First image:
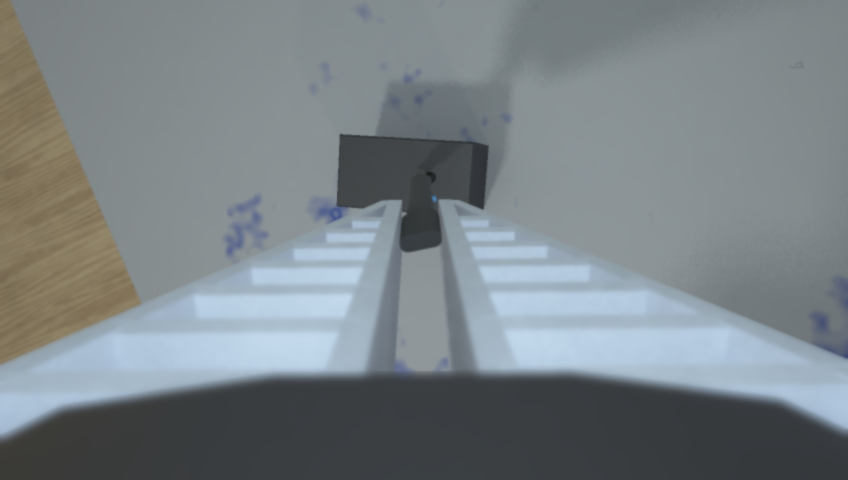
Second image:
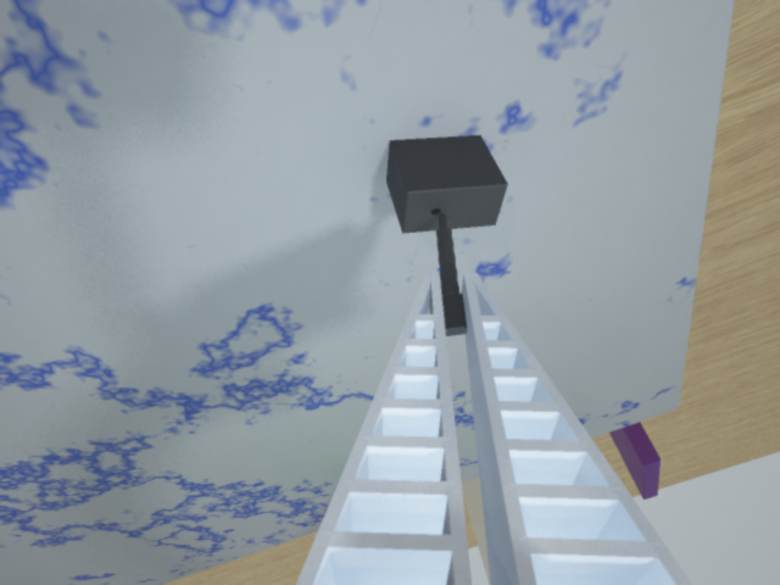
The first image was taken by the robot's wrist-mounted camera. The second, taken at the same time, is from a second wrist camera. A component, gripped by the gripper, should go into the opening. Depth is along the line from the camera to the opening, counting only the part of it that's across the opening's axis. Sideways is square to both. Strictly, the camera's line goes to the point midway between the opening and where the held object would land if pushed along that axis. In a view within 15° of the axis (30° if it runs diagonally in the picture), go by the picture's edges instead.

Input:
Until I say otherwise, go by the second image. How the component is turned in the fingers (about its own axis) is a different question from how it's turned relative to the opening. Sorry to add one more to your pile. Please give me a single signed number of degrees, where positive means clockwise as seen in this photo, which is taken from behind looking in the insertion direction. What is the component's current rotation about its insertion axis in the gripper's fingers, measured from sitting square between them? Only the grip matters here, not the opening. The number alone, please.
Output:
-12
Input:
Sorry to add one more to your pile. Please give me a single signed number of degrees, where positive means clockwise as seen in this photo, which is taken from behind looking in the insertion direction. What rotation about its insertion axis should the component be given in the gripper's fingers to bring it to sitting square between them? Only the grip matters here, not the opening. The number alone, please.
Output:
12
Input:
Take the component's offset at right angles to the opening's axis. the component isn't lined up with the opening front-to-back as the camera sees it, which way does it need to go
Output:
forward, toward the camera
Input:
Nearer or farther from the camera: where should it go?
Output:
nearer
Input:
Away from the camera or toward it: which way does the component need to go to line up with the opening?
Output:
toward
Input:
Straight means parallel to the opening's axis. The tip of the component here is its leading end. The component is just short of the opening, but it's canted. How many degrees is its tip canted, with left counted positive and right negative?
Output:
-8°
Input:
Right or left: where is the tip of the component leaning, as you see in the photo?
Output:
right
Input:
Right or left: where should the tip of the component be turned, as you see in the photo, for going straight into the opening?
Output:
left
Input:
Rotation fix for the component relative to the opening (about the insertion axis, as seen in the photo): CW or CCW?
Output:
CW
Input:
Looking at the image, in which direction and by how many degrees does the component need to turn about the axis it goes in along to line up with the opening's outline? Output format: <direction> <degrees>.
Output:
clockwise 15
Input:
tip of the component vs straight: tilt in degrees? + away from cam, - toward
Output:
+14°
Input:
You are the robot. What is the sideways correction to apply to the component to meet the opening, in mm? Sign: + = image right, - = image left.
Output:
-2 mm
